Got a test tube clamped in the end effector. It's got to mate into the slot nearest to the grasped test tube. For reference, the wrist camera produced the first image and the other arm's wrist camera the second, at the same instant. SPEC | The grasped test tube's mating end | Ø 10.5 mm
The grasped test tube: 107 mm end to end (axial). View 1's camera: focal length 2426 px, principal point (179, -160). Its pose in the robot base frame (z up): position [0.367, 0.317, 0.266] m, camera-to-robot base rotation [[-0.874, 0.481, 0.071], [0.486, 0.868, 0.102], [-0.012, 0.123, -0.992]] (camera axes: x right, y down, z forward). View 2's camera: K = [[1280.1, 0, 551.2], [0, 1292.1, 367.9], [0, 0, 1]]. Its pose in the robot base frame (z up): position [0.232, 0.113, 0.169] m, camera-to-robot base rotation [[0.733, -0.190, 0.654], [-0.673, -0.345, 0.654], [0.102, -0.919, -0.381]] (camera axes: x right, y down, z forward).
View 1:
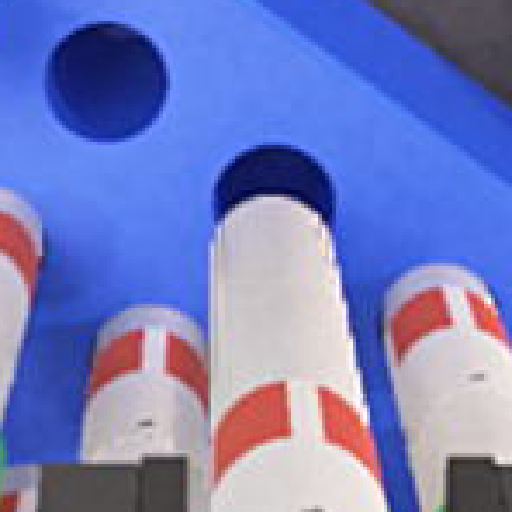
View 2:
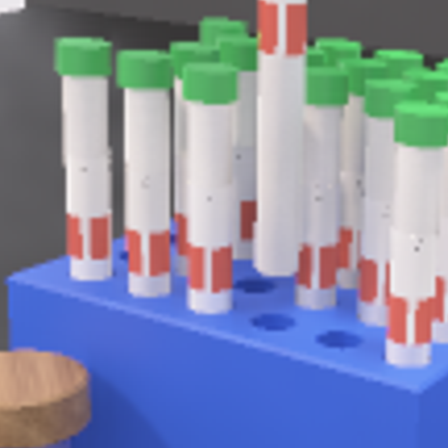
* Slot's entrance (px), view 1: (273, 204)
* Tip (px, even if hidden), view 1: (271, 254)
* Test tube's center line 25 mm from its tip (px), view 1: (279, 337)
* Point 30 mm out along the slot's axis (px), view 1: (283, 307)
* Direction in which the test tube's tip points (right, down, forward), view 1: [0.01, -0.08, 1.00]
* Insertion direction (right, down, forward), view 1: [0.01, -0.12, 0.99]
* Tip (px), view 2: (277, 269)
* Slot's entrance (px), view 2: (274, 322)
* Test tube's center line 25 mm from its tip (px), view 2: (279, 170)
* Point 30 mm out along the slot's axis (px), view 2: (276, 204)
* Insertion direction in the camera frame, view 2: [-0.10, 0.92, 0.38]
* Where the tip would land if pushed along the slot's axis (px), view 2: (276, 321)
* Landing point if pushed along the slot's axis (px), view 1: (267, 211)

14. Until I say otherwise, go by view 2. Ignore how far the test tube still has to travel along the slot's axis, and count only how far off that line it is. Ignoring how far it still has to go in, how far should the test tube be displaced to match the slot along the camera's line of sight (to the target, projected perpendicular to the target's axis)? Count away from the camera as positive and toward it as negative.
-0.7 mm

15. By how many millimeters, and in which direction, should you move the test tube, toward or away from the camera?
0.7 mm toward the camera

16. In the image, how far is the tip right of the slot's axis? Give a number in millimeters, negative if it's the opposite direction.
0.5

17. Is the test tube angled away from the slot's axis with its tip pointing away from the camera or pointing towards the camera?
Away

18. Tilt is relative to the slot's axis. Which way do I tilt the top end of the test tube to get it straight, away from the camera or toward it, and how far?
Away from the camera, 2.5 degrees
